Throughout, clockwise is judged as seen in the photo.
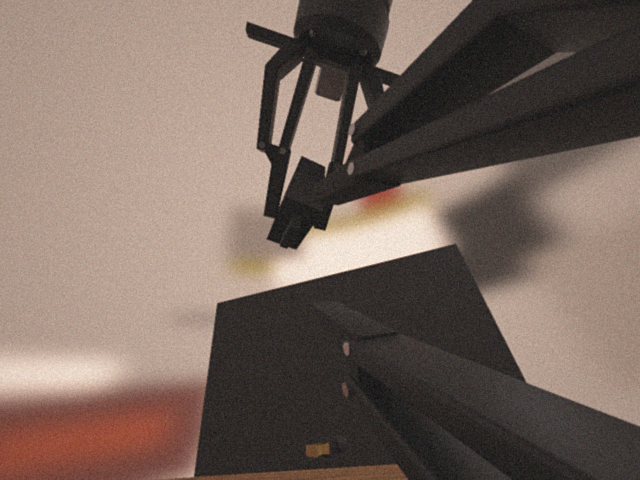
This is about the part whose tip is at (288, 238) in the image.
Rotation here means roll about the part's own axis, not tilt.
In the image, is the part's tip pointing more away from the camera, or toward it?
toward
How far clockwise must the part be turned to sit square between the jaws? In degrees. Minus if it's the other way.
-10
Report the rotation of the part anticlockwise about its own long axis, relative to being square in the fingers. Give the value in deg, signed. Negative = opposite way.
-10
